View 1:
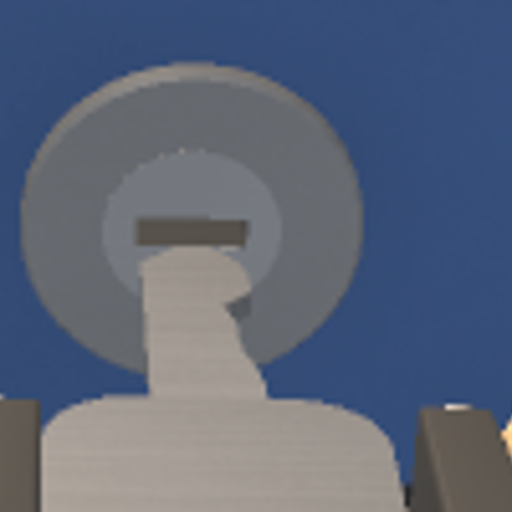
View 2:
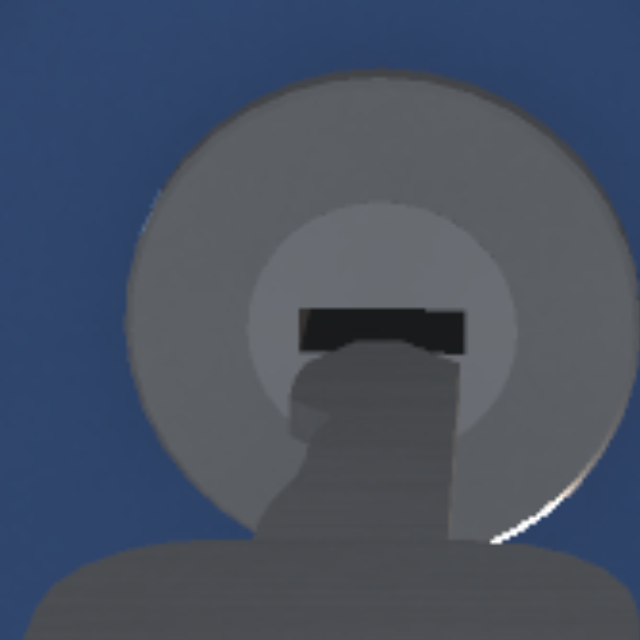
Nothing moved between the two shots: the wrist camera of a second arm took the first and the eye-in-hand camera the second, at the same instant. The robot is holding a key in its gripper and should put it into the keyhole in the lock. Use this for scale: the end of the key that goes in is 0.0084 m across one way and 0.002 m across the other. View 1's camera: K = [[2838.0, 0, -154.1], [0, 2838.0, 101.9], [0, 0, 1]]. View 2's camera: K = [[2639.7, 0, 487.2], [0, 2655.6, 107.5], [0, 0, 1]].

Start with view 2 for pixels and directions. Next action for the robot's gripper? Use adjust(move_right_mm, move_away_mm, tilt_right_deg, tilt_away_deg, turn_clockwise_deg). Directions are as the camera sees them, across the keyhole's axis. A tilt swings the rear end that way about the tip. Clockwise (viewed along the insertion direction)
adjust(-0.1, 0.1, 0, 0, 0)
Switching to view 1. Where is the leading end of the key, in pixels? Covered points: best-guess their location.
(192, 257)
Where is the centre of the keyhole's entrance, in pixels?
(191, 232)
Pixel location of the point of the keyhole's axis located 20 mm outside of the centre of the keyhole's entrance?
(204, 350)
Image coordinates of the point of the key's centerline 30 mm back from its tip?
(213, 451)
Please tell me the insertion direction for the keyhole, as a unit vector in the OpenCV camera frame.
[0.06, -0.40, 0.91]
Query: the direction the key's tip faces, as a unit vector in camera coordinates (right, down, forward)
[0.06, -0.40, 0.91]
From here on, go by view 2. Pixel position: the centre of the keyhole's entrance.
(382, 331)
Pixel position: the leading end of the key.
(380, 360)
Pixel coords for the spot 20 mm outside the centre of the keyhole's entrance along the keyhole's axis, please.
(359, 483)
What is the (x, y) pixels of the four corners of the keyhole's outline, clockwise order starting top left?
(298, 308), (465, 309), (465, 353), (299, 353)
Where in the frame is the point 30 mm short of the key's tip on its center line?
(340, 624)
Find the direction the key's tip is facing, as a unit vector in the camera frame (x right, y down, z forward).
[0.02, -0.27, 0.96]
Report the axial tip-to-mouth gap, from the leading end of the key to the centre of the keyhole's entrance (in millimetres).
4.4 mm
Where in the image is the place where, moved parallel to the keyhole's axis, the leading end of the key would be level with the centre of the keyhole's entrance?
(384, 330)
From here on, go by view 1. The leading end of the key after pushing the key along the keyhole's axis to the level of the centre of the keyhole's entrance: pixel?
(190, 232)
